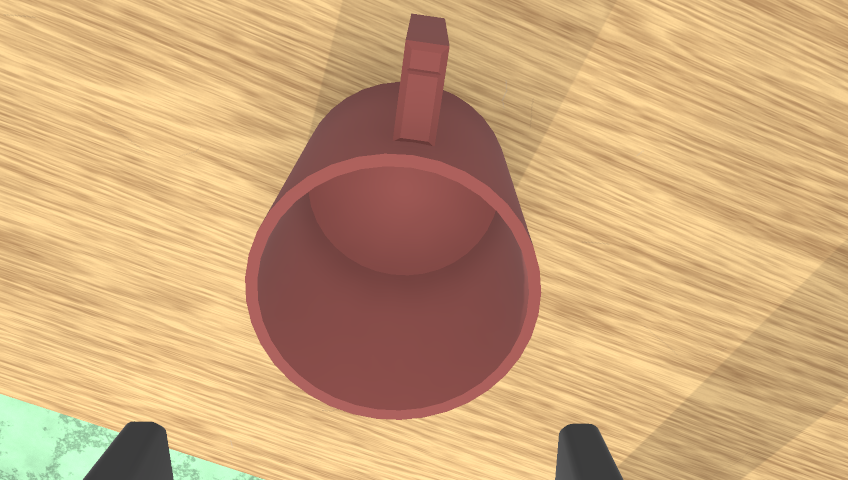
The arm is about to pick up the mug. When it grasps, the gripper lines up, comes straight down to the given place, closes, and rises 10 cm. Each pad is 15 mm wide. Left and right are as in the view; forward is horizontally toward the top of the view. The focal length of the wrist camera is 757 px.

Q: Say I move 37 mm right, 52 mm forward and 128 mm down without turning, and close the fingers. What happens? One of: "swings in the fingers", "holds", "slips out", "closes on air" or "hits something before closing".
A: hits something before closing

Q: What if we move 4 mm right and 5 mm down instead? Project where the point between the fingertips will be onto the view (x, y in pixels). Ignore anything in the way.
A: (393, 436)

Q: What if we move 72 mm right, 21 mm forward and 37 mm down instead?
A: (756, 243)
